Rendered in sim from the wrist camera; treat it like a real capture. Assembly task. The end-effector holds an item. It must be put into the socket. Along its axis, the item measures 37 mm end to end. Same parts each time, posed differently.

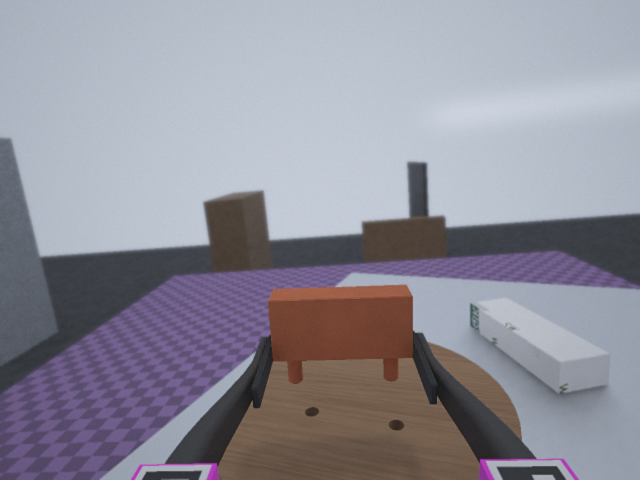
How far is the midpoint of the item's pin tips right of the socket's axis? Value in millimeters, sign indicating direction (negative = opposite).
-3
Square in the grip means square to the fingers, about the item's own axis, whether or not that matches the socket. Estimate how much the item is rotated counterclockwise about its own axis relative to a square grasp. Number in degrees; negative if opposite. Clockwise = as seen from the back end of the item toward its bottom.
0.0
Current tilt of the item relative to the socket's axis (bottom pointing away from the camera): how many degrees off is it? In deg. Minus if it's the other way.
2.2
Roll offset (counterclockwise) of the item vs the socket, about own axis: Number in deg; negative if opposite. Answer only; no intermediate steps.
17.5
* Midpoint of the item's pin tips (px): [343, 379]
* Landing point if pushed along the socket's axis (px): [347, 433]

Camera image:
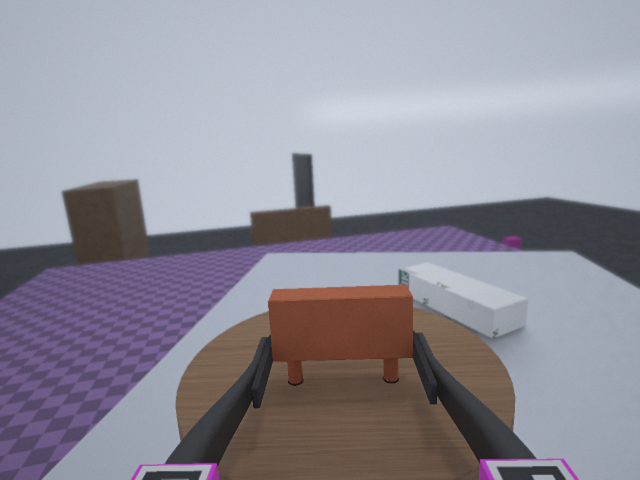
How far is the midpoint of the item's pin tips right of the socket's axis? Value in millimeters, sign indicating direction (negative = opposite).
0
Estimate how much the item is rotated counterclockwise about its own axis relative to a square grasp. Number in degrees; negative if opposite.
0.0
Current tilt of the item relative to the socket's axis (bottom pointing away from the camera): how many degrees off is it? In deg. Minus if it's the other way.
0.0
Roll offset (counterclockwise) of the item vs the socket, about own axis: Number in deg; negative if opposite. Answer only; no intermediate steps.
0.0
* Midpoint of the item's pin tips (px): [343, 379]
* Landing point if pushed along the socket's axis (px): [343, 379]

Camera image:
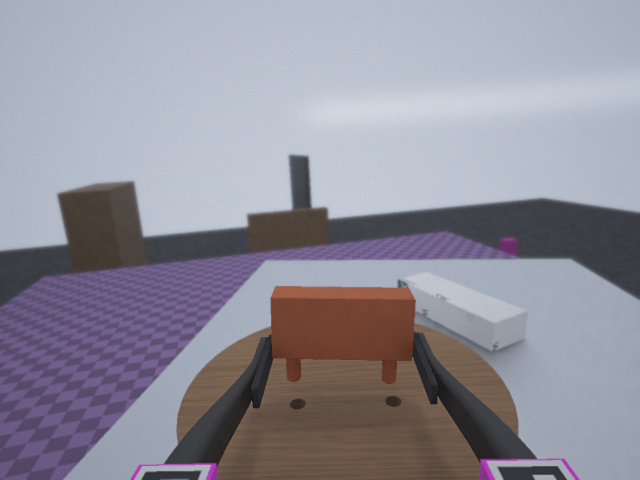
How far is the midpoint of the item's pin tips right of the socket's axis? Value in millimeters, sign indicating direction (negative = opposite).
-1
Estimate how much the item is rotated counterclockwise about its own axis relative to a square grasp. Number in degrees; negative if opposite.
0.0
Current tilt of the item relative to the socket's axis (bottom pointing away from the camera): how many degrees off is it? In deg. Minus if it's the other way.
-0.2
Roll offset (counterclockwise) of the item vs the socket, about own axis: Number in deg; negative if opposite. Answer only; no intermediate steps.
-0.5
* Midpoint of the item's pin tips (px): [340, 379]
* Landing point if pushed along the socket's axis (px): [341, 397]
